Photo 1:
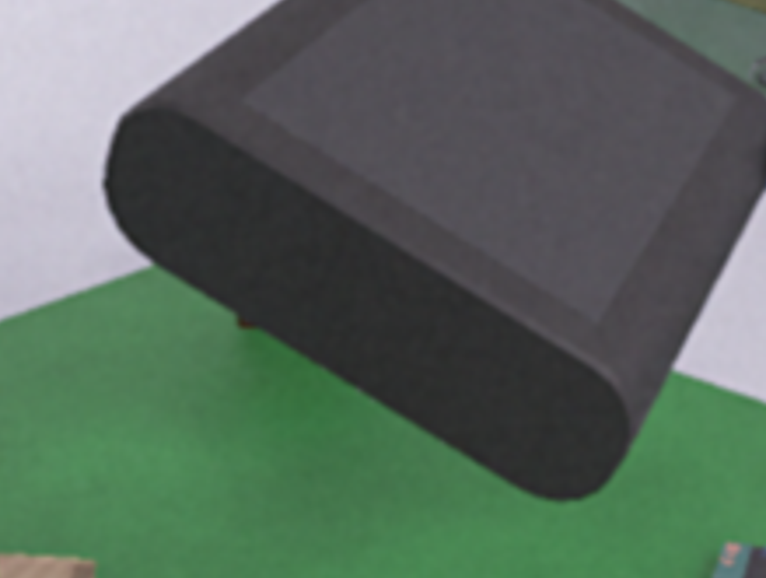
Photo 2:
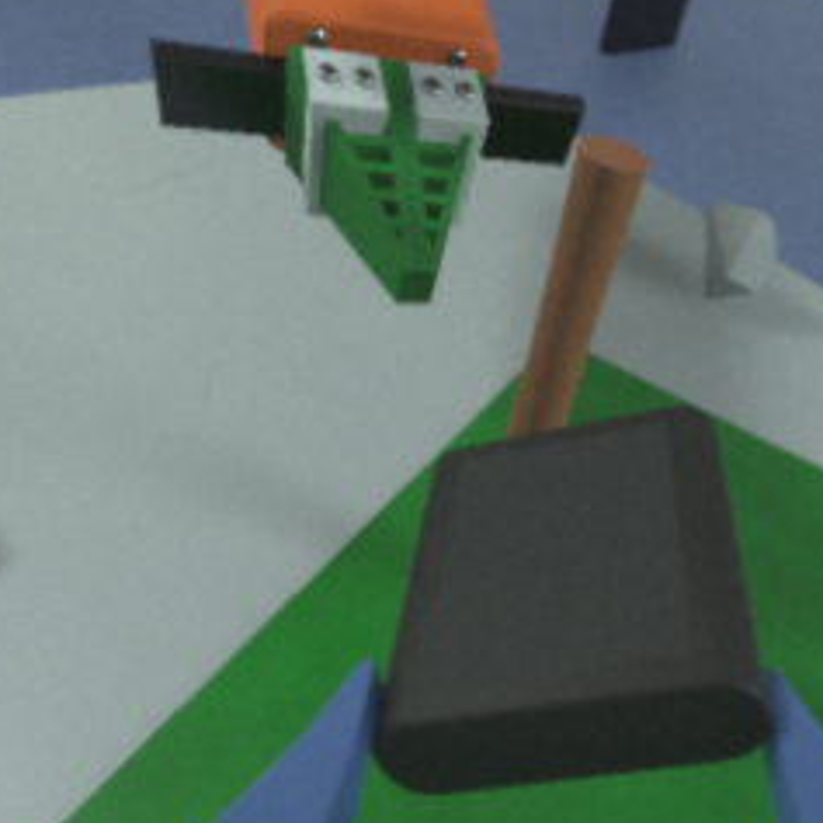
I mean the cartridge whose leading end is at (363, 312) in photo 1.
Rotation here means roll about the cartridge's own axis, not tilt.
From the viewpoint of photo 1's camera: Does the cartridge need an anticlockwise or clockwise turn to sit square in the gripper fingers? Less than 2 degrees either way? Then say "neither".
anticlockwise
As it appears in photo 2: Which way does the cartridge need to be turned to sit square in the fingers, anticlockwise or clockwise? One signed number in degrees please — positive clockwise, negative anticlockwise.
+14
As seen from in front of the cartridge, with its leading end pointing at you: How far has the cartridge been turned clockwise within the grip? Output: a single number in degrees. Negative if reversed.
+14
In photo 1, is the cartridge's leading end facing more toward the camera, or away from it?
toward
